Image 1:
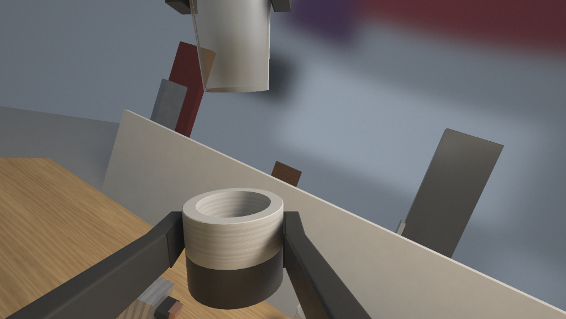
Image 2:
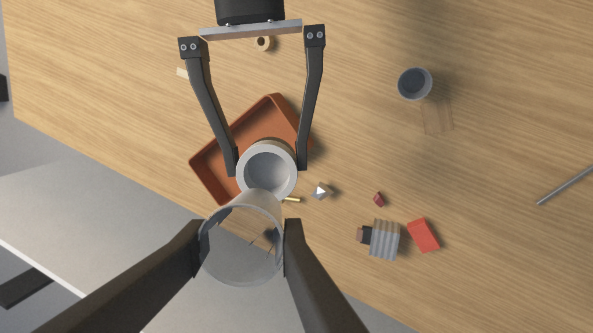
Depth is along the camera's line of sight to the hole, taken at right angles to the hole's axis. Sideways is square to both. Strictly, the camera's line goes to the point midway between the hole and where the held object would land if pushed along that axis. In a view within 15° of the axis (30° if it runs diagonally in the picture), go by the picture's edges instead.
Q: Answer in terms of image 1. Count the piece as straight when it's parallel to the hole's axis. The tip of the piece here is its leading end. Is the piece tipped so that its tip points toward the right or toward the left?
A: Its tip points toward the right.
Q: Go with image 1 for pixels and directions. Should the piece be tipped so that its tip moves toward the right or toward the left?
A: Its tip should move toward the left.
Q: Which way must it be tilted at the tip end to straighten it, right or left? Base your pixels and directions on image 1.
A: left
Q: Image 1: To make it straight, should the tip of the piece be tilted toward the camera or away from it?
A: The tip should be tilted 6° toward the camera.
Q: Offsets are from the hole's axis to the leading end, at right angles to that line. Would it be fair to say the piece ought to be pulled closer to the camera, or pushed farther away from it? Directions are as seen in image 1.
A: pulled
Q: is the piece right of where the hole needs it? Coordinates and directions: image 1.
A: yes
